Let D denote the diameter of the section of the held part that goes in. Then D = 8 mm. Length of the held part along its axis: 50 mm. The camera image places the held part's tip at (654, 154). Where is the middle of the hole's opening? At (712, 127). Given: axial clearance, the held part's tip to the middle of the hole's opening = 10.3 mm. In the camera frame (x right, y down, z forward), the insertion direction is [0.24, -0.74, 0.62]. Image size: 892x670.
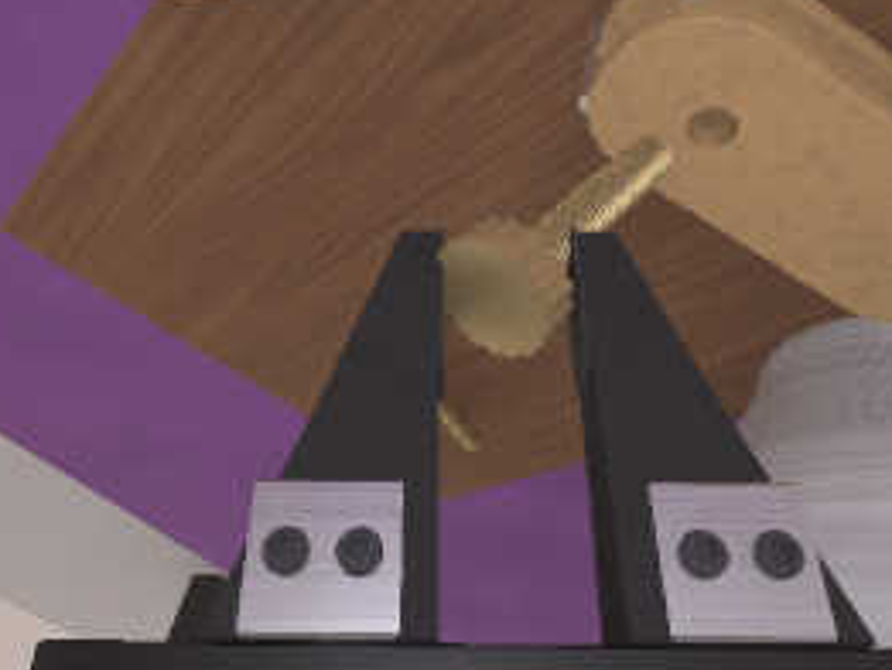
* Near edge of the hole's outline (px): (714, 108)
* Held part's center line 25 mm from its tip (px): (581, 217)
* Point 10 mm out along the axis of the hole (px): (711, 165)
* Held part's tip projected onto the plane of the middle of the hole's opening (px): (657, 116)

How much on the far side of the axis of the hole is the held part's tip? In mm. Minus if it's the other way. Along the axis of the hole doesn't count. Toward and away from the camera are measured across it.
-2.5

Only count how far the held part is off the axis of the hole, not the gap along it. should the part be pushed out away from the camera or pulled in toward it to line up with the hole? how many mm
pushed out away from the camera, 2.5 mm

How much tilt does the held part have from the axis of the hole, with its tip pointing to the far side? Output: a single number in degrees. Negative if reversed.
+16

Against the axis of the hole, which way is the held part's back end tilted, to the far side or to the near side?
Near side

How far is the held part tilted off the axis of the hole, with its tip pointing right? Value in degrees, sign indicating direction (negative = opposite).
+23

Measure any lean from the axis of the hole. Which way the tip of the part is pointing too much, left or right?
It points too much to the right.
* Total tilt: 27°
